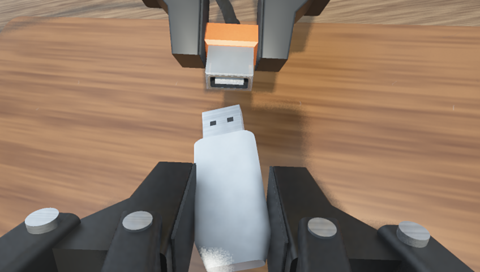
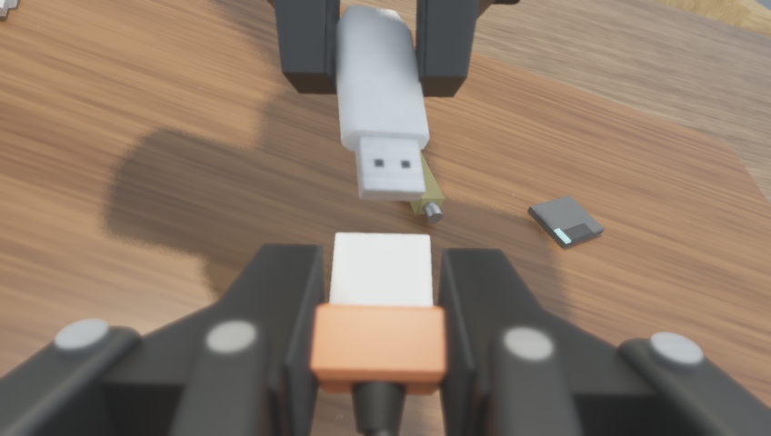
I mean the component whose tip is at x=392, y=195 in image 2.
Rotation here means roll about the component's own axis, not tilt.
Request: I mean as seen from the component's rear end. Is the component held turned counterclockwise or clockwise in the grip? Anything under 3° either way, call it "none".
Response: counterclockwise
